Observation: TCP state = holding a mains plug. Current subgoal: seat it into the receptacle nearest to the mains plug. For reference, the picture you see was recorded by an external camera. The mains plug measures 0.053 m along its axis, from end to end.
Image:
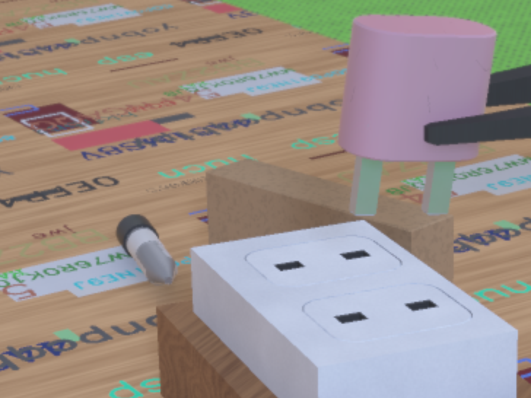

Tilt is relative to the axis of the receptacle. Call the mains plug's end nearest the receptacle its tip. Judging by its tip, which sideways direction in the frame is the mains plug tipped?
Left

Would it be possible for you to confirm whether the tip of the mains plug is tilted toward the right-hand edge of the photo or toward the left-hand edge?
It is tilted toward the left-hand edge.

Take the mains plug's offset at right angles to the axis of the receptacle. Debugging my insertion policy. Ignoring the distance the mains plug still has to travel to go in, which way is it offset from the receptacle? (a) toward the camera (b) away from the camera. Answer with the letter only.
a

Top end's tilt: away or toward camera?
away

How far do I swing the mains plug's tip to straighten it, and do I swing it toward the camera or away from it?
2.8°, away from the camera

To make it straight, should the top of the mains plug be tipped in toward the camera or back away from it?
It should be tipped 2.8 degrees in toward the camera.

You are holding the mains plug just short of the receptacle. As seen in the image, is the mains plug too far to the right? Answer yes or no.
Yes

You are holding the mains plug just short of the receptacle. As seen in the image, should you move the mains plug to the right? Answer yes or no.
No

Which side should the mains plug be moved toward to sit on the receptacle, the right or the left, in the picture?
left
